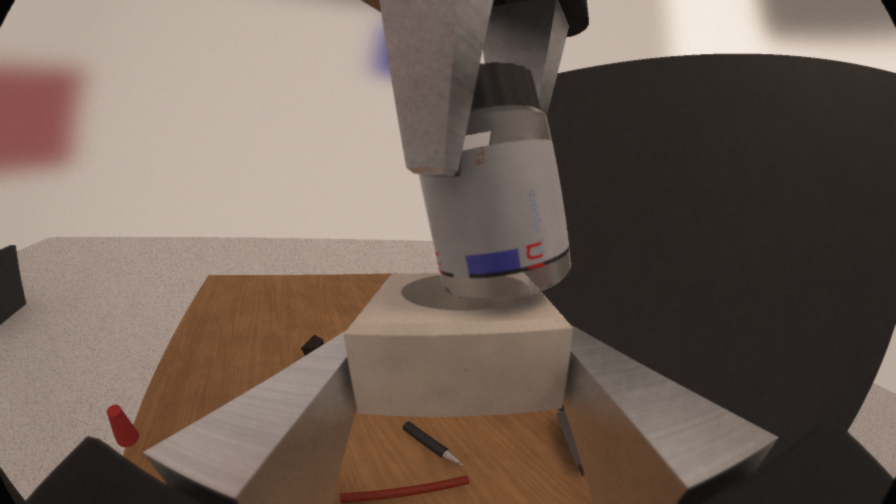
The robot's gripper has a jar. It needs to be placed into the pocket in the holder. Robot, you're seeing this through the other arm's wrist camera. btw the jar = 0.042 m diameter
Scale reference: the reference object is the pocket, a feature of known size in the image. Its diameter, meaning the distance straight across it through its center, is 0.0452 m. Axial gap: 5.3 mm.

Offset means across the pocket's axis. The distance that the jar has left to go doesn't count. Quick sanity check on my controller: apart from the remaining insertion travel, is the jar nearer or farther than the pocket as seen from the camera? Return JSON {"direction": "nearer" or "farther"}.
{"direction": "nearer"}

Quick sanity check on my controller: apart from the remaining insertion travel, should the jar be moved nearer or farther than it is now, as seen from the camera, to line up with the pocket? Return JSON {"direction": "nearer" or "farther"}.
{"direction": "farther"}

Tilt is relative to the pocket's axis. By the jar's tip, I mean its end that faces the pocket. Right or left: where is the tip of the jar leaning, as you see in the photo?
right

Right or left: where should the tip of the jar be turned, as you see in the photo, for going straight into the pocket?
left

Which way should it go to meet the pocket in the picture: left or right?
Left

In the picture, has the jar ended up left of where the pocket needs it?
No

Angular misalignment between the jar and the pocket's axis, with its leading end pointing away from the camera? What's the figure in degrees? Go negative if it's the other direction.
2.5
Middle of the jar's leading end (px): (507, 278)
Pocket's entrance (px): (465, 287)
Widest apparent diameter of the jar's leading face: 116 px
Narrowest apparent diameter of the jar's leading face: 37 px
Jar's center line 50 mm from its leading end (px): (477, 123)
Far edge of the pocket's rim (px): (468, 272)
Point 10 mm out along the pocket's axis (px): (464, 260)
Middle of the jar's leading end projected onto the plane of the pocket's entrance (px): (506, 293)
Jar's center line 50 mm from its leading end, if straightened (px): (503, 122)
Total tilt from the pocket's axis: 9.7°
